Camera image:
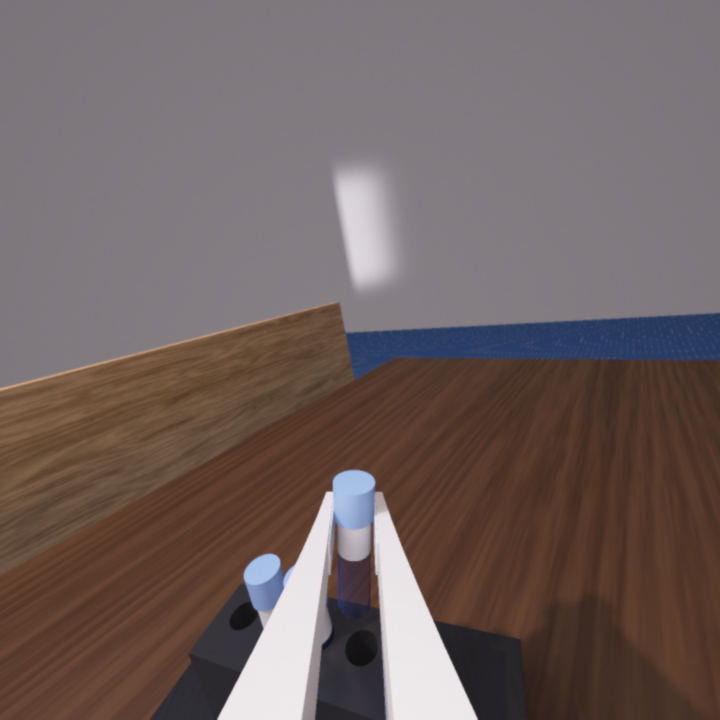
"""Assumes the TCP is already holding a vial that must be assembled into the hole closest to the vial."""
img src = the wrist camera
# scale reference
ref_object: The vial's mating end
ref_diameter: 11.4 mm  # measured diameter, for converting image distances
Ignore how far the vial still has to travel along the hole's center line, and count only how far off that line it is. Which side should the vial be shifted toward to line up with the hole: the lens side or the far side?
the lens side
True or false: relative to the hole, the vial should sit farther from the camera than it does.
False
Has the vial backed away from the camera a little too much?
Yes
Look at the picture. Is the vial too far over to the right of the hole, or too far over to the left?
right
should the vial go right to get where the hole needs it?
no
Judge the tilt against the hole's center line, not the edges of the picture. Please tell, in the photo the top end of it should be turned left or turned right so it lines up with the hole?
left
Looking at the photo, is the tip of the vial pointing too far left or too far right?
It's pointing too far left.
